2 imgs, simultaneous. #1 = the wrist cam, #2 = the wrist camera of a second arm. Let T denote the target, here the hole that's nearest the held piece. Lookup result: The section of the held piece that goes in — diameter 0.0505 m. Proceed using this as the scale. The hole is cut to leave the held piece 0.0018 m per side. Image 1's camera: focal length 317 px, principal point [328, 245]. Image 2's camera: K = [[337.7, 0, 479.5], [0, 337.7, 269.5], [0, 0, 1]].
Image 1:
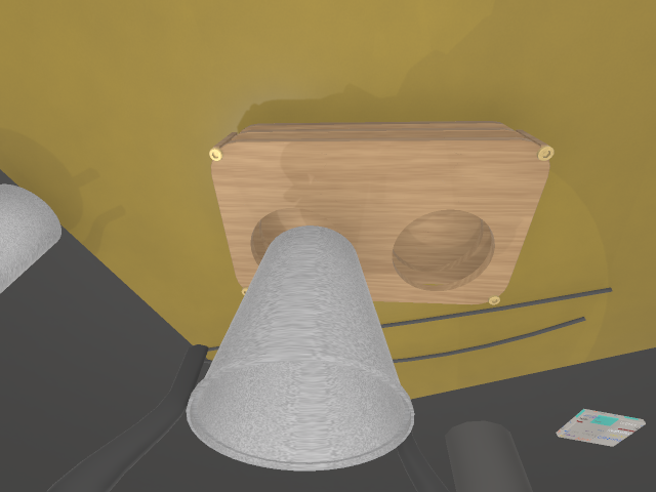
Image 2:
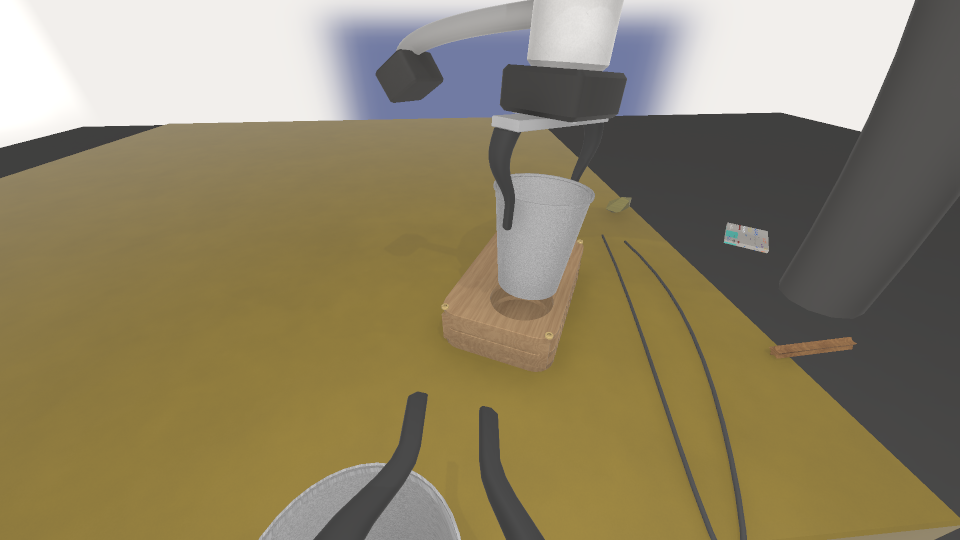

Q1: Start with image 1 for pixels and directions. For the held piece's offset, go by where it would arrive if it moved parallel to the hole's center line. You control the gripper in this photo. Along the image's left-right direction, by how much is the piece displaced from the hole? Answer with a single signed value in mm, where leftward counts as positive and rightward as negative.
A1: -9.5 mm
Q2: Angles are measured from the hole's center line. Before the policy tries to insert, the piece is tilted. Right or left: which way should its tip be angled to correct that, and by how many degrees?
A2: Right, 5 degrees
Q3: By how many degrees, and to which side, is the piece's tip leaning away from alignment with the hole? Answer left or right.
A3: 5 degrees, left
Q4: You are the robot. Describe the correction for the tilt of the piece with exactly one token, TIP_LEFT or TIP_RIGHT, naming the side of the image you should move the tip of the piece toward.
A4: TIP_RIGHT
